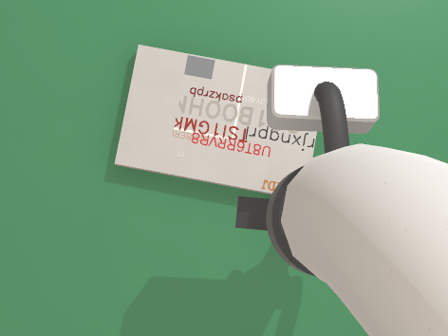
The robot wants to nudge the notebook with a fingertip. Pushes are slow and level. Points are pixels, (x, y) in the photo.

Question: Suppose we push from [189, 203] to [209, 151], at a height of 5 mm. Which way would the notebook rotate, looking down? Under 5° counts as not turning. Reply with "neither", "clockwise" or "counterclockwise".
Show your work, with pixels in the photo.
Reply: In the photo, it goes mostly up.
The center of mass is at [220, 122].
The push's line passes through the center of mass.
Pushing up, through the center of mass, slides it with almost no turn.
Answer: neither
